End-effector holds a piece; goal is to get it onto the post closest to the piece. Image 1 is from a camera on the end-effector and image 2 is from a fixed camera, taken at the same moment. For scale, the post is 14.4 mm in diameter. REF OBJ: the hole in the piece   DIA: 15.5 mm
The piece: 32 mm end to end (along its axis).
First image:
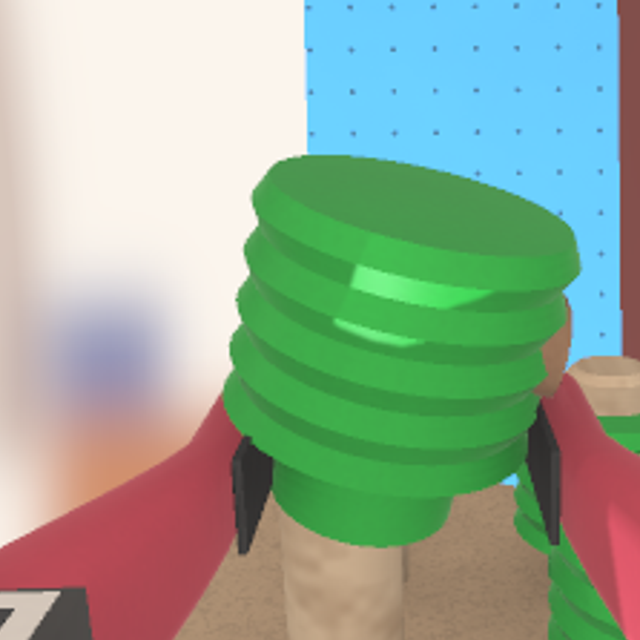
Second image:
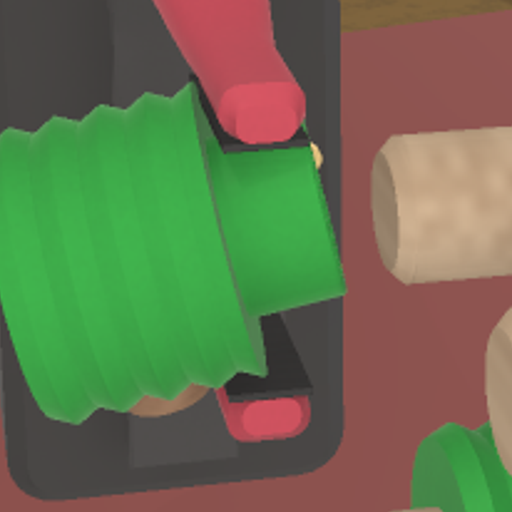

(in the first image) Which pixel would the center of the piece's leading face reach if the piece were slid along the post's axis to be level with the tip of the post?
[362, 522]

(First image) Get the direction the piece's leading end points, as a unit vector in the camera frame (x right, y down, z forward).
[-0.22, 0.91, 0.36]

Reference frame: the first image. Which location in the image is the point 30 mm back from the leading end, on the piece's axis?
[420, 221]

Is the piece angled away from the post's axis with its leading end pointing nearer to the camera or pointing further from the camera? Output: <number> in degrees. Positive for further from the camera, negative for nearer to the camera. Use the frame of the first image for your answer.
8

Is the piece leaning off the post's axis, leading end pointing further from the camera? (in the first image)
yes

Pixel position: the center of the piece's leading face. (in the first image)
[361, 492]

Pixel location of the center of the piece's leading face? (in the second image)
[324, 203]

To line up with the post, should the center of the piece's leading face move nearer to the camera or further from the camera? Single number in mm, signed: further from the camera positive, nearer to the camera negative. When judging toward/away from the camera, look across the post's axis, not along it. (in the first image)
12.0

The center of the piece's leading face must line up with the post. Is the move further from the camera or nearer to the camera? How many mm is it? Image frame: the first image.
further, 12.0 mm

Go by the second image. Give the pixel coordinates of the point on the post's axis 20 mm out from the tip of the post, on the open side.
[179, 228]

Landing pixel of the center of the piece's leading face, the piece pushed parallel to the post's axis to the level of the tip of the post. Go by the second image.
[358, 200]

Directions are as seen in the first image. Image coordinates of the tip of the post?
[339, 476]

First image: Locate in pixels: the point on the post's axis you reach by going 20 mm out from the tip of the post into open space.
[331, 313]

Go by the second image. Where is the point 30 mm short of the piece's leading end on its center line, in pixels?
[41, 275]

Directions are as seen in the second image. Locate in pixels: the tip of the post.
[384, 211]

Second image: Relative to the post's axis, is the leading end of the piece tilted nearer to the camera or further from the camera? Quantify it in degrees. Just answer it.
nearer, 12°

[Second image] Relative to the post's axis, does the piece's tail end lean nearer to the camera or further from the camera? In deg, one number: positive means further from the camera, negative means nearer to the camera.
12
